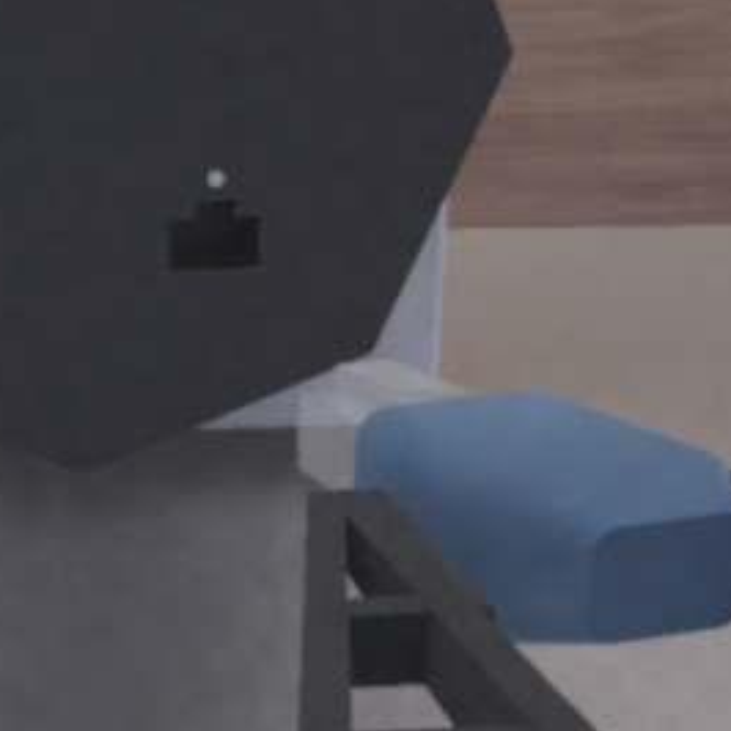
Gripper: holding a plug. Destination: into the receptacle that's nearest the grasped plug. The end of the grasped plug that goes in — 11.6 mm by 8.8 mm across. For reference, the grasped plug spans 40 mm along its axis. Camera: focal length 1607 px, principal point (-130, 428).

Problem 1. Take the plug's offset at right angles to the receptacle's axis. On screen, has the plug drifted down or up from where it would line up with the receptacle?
Down
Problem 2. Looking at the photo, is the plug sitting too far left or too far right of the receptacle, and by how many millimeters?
Too far left, 1.6 mm
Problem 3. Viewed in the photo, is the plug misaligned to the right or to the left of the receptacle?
Left
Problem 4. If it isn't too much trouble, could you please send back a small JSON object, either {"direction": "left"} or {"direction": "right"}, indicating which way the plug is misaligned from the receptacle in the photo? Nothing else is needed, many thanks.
{"direction": "left"}
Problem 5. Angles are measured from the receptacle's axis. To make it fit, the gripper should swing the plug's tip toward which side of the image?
Right
